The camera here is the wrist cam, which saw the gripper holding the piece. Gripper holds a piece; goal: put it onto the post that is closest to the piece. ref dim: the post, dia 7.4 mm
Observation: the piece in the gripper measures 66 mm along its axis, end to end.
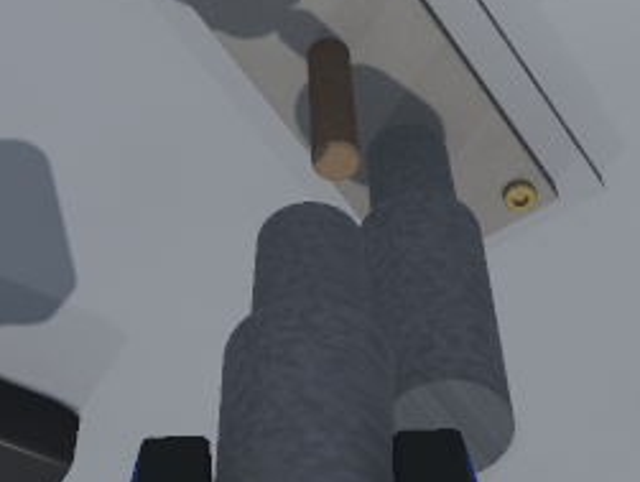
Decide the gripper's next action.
Swing the piece's tail end 2 degrees right, pivoting on its leading end. Move the piece 4.3 mm right and 1.9 mm farther from the camera. Then slide it straight on.

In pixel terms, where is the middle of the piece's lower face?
(310, 245)

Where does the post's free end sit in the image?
(336, 163)

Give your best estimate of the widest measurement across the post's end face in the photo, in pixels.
41 px

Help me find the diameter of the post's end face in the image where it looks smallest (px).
33 px

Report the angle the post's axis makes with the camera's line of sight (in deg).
35 degrees

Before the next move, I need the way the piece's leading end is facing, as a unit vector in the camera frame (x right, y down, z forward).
[0.02, -0.45, 0.89]

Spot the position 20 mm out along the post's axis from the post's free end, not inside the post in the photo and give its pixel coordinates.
(341, 246)

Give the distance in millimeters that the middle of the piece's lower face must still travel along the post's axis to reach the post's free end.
21.8 mm

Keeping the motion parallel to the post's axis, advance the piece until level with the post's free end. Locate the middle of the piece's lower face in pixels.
(306, 154)

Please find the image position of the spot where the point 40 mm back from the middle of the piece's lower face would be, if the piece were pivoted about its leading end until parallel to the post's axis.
(319, 469)

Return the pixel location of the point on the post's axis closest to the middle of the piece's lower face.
(342, 254)
